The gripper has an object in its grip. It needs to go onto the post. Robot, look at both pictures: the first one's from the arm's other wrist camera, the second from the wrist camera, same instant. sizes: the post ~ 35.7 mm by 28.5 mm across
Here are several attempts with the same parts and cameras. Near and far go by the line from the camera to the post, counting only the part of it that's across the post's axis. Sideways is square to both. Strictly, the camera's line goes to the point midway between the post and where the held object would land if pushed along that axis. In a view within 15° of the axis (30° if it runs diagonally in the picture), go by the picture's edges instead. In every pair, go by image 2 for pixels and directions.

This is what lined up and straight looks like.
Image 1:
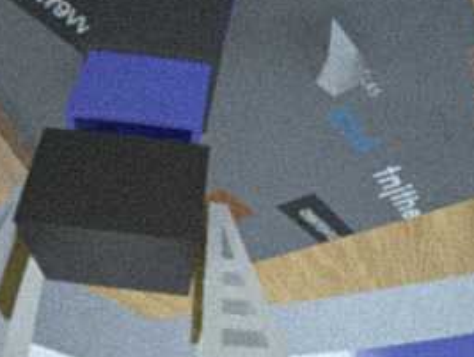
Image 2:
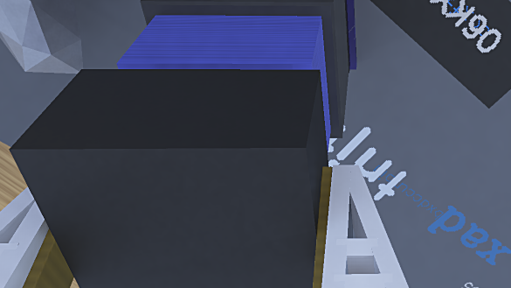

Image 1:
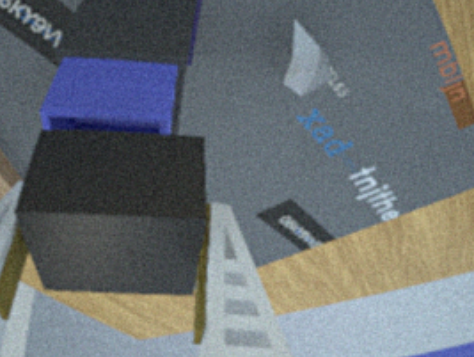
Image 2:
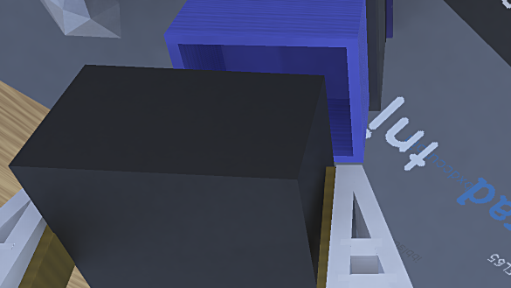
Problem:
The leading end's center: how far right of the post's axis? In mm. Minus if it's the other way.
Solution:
-5.4

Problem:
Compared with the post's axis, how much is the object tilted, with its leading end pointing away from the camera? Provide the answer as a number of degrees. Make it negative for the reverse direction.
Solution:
-5

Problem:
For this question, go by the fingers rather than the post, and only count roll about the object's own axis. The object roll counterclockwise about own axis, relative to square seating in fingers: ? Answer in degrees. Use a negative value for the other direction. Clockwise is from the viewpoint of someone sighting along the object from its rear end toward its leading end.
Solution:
0

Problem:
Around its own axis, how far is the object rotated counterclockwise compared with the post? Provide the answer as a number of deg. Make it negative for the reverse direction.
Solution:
0
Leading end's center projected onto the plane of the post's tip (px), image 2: (239, 113)

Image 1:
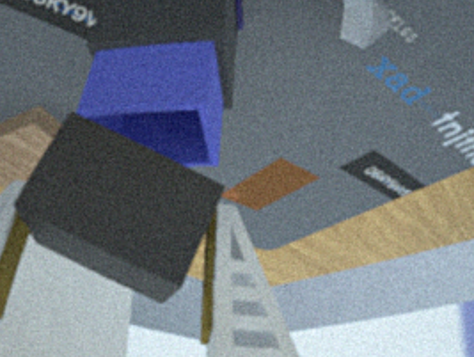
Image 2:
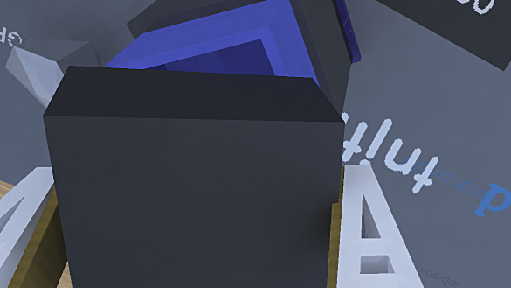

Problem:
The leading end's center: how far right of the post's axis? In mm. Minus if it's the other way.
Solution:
2.3

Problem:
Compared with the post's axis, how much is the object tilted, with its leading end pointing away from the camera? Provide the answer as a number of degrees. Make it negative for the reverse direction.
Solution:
15

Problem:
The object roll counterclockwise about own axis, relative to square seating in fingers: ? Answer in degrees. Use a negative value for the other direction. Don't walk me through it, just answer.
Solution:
-8

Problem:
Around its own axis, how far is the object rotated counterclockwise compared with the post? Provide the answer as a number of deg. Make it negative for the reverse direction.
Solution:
-23
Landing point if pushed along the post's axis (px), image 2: (219, 128)

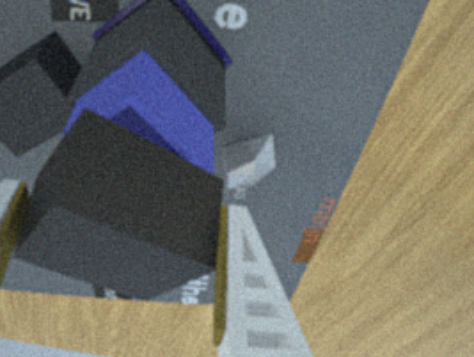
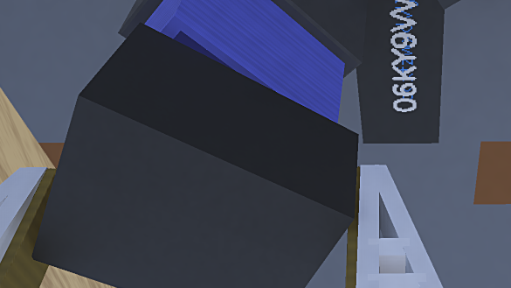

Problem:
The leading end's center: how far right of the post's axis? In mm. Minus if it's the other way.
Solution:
2.3

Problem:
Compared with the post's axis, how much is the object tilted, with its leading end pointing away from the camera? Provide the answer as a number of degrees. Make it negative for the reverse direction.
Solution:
11

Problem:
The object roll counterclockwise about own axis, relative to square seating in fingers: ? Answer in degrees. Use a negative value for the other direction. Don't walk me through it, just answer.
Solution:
-31

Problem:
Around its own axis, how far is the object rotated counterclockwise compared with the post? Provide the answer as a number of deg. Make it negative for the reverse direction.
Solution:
15
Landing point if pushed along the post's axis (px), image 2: (230, 129)

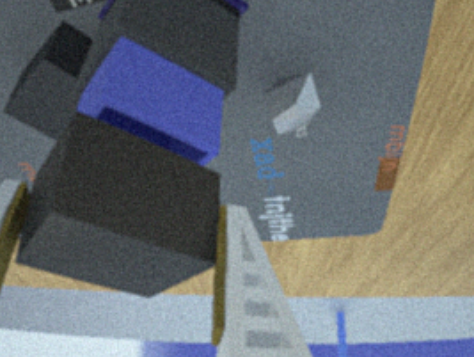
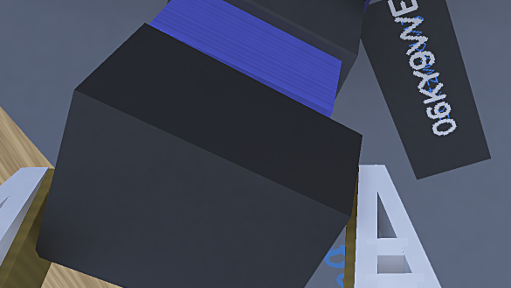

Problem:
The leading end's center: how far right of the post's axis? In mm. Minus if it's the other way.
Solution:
2.8

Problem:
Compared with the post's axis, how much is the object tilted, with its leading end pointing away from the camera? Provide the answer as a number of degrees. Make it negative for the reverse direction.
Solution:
0

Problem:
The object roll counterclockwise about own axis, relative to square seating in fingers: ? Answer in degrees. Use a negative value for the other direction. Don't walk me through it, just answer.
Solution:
-30

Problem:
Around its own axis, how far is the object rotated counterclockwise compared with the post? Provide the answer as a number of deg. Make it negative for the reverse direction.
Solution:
-2
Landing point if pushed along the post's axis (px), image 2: (237, 132)

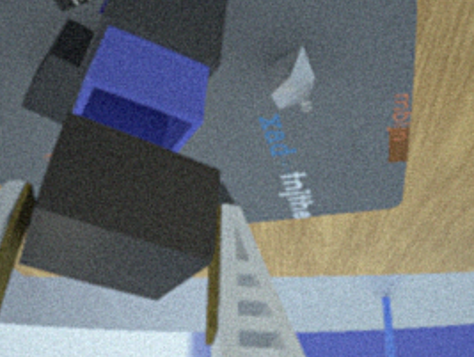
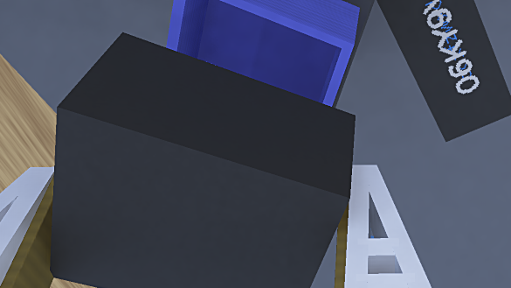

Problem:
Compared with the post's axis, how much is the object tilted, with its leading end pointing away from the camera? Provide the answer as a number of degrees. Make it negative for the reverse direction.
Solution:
-1

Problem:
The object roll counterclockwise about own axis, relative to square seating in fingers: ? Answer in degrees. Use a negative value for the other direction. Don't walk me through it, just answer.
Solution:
-22

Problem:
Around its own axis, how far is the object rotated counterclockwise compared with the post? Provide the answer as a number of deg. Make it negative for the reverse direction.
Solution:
-1
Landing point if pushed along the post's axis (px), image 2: (248, 103)
